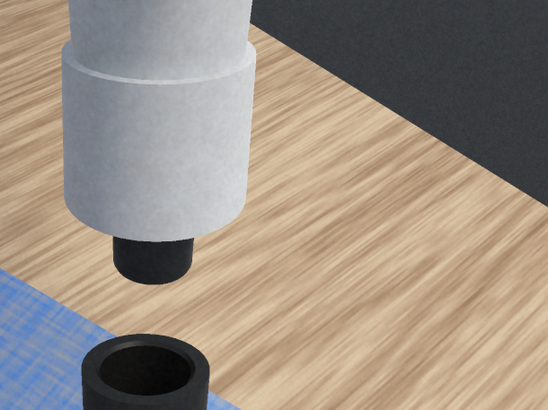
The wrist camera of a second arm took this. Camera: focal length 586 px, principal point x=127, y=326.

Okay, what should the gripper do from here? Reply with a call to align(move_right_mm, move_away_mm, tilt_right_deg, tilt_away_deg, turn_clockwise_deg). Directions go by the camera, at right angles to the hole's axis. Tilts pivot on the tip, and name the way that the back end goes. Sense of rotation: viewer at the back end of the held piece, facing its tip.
align(-0.7, -9.9, 0, 13, 0)
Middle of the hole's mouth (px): x=145, y=366
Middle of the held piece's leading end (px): x=152, y=261
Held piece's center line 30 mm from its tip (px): x=158, y=56
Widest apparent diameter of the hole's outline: 91 px
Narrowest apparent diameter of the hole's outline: 50 px
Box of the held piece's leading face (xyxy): [115, 241, 189, 284]
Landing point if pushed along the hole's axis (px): x=150, y=332
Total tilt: 13 degrees
